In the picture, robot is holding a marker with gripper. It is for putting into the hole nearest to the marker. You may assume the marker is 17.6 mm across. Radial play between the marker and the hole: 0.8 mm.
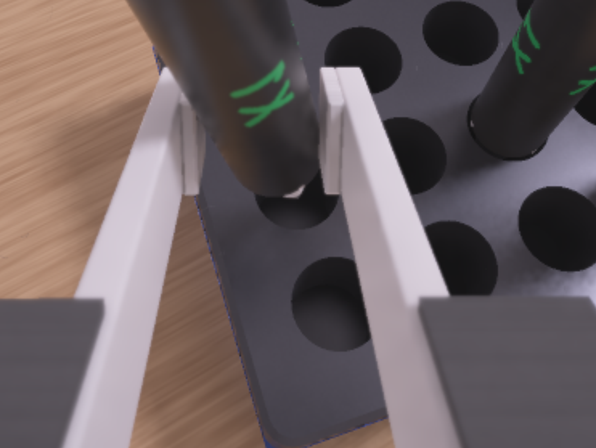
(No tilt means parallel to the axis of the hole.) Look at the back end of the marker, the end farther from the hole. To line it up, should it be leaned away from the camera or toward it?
Away

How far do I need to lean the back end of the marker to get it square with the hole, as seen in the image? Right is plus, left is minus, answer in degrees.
9°

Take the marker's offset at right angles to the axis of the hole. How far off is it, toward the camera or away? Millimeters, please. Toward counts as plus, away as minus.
+4.0 mm
